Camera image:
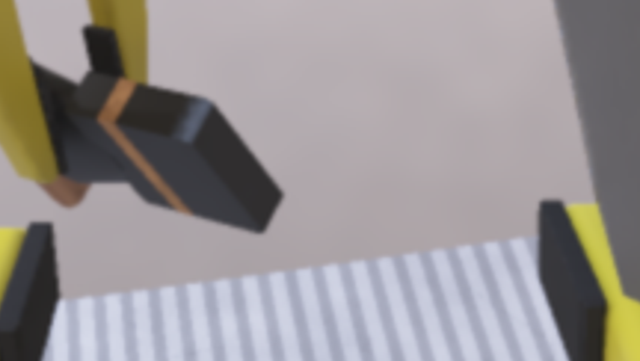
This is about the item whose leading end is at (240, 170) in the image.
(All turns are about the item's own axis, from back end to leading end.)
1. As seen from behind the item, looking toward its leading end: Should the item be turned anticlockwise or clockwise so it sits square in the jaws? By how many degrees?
Anticlockwise, 28°
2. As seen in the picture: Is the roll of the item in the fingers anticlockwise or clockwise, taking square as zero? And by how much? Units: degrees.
Anticlockwise, 28°
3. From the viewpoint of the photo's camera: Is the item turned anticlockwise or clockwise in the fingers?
Anticlockwise
